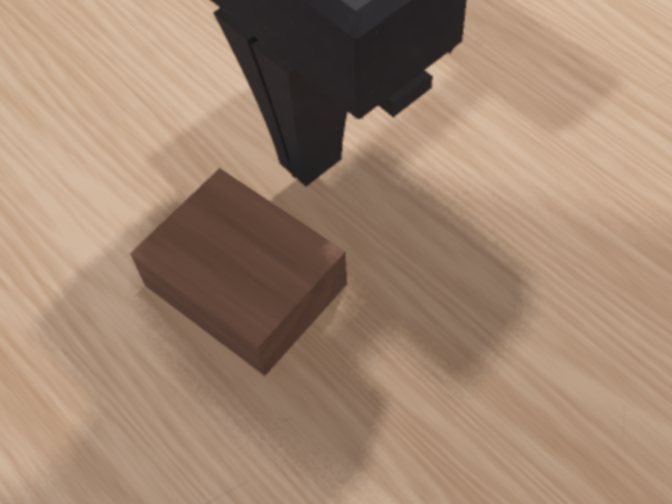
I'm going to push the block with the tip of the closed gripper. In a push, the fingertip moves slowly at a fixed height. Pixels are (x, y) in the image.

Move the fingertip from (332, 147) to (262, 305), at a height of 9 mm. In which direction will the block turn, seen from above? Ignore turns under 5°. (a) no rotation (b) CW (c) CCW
b
